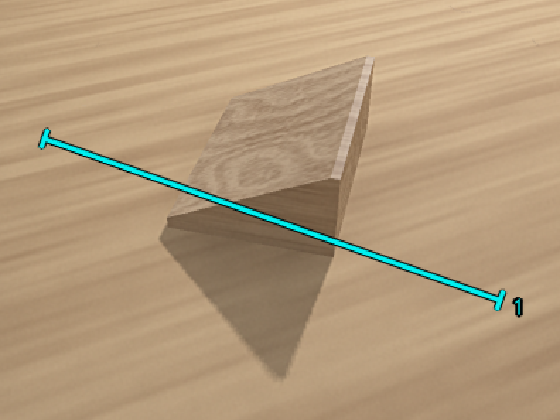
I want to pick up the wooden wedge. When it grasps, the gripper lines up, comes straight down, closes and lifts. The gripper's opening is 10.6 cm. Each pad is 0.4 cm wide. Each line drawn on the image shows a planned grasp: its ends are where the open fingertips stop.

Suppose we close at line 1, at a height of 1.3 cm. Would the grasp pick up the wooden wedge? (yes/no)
no
